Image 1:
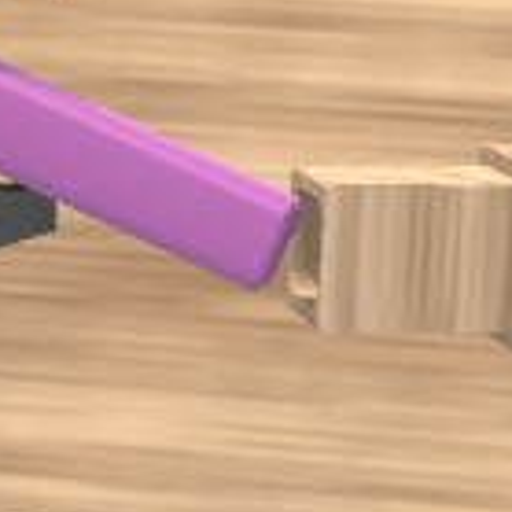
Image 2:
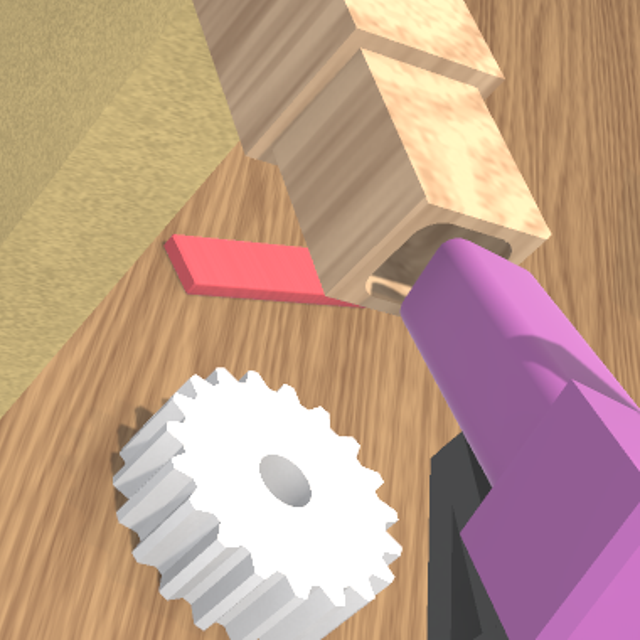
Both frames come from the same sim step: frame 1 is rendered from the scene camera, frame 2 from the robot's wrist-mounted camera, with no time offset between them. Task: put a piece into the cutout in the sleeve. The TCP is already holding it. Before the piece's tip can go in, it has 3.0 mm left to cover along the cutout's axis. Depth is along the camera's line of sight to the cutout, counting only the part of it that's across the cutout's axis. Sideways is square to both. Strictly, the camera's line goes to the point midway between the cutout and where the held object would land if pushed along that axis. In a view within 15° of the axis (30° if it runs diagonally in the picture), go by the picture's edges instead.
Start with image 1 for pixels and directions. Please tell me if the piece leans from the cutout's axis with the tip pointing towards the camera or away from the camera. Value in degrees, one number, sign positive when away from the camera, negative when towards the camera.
-20
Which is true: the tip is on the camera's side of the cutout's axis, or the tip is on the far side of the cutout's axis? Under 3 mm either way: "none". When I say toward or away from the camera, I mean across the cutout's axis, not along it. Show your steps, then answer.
Image 1: tip at (282, 248), cutout at (305, 247)
Image 2: tip at (465, 295), cutout at (438, 269)
Let g be the gap along the axis, d the offset away from image 1's camera, and s the offset downward in image 1
s ≈ 0.1 mm
In image 1 it looks 2.4 mm out along the axis: 0.97 g + 0.25 d = 2.4
In image 2 it looks 1.3 mm across the axis (right is positive): -0.71 d - 0.7 s = 1.3
Solving: g = 3.0 mm, d = -1.9 mm
=> none
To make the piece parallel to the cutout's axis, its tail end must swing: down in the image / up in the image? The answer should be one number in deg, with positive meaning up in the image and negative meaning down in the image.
-24
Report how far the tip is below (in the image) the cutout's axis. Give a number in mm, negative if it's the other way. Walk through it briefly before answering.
Tip at (282, 248), cutout at (305, 247)
Gap along the axis ≈ 3.0 mm
Pushed straight in, it lands at (310, 248)
Its miss has a component of 0.9 px down in the image
Scale that way ≈ 9.93 px/mm
Offset = 0.9 / 9.93 = 0.1 mm
=> 0.1
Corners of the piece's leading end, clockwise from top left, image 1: (294, 212), (304, 206), (270, 282), (259, 289)
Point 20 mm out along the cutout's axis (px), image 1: (113, 246)
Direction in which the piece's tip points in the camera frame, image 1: [0.90, 0.43, -0.08]
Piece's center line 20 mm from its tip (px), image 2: (523, 383)
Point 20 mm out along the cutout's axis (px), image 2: (513, 444)
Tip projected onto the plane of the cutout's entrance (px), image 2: (455, 272)
